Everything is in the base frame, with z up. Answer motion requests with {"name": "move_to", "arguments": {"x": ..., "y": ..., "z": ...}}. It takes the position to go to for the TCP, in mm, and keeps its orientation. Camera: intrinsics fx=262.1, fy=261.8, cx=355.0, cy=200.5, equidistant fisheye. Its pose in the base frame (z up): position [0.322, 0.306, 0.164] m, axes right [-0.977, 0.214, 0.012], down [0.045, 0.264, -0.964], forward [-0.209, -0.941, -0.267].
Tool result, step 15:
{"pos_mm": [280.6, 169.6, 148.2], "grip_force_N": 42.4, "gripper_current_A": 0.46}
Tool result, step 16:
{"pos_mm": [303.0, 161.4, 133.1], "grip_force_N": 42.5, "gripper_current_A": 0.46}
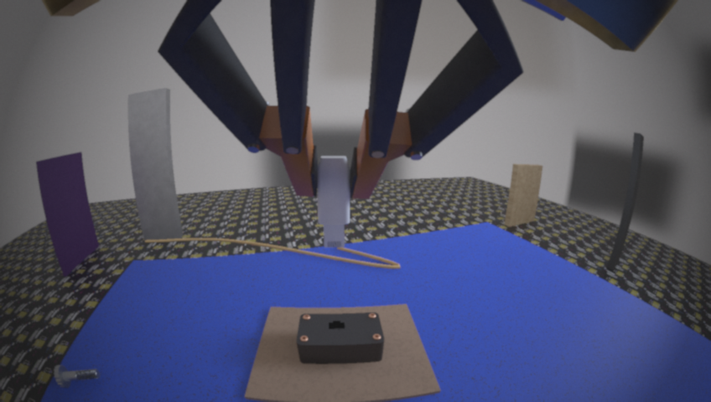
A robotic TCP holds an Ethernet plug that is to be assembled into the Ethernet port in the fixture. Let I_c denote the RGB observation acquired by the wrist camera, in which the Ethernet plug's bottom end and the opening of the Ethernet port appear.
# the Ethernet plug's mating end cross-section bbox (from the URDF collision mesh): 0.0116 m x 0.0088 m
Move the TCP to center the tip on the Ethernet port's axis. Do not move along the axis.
{"name": "move_to", "arguments": {"x": 301.7, "y": 151.7, "z": 133.1}}
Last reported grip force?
42.5 N
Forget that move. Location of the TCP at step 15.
[280.6, 169.6, 148.2]
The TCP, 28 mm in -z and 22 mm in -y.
{"name": "move_to", "arguments": {"x": 303.0, "y": 139.4, "z": 105.1}}
